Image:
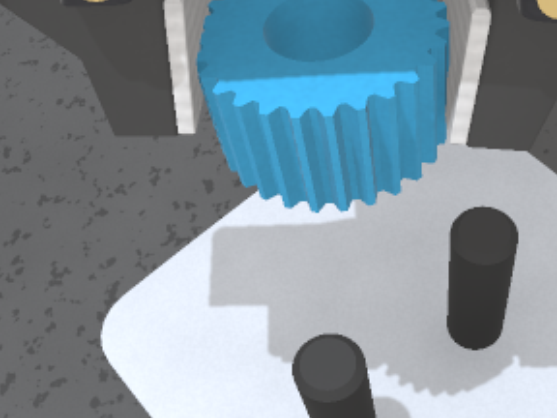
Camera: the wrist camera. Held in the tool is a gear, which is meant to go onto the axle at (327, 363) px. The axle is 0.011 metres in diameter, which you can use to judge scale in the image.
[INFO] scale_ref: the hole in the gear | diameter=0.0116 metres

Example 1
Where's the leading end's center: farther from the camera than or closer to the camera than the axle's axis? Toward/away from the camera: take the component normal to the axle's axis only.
Farther
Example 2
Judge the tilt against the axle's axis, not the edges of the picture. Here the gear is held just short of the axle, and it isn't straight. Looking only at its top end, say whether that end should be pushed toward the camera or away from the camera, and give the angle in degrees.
Toward the camera, 2°
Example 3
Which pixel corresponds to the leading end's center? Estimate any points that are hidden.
[333, 120]
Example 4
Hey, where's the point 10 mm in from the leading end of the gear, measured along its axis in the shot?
[323, 58]
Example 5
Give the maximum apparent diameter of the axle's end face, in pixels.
57
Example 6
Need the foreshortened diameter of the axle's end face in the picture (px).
52
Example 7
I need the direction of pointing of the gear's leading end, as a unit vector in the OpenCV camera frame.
[0.11, 0.48, 0.87]
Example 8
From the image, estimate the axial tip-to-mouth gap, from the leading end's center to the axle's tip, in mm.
34.9
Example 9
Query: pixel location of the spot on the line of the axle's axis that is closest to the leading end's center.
[289, 235]
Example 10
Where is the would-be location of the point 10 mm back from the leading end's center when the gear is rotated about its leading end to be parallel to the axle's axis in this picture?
[323, 60]
